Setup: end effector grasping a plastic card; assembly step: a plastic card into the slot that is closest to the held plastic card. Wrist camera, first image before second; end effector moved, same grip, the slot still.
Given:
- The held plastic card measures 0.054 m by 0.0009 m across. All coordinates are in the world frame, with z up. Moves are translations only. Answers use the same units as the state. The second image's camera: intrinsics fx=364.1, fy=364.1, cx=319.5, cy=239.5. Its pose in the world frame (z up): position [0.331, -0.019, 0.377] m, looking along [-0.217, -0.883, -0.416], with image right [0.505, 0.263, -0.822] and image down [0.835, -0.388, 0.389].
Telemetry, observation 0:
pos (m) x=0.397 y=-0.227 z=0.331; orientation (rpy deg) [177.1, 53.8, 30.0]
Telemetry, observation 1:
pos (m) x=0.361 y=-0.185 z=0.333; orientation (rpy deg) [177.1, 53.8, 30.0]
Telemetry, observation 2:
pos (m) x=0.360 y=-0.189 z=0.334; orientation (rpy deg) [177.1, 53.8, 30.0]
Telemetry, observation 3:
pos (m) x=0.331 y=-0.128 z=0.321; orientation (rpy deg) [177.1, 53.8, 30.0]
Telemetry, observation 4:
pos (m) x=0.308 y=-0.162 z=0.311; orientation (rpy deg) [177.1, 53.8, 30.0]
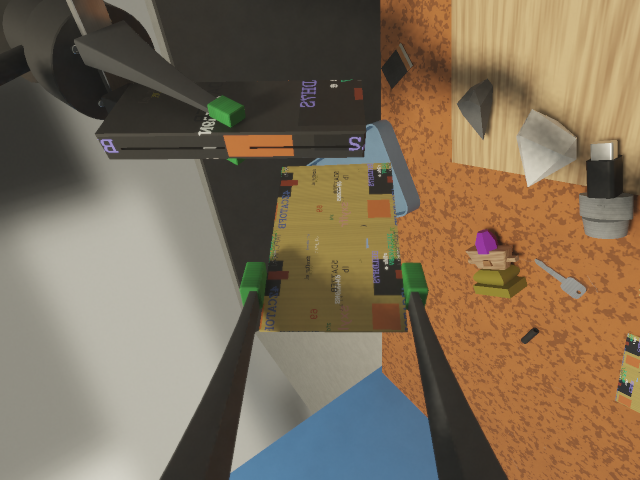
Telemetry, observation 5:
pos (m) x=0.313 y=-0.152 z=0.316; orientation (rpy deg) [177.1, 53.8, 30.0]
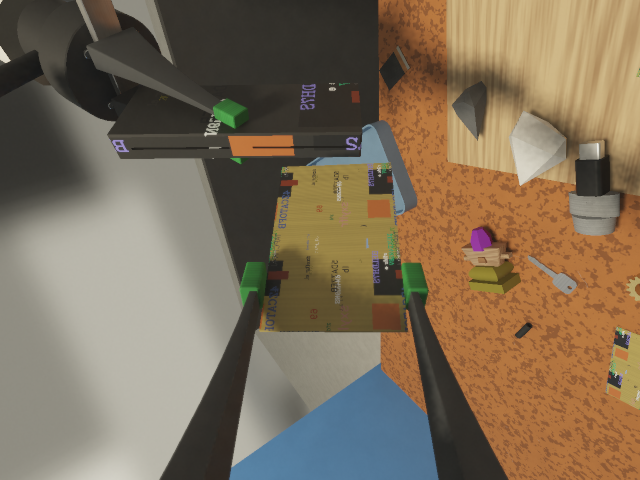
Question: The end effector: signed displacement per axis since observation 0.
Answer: x=-0.084 y=0.075 z=-0.015
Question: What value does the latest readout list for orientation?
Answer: [177.1, 53.8, 30.0]
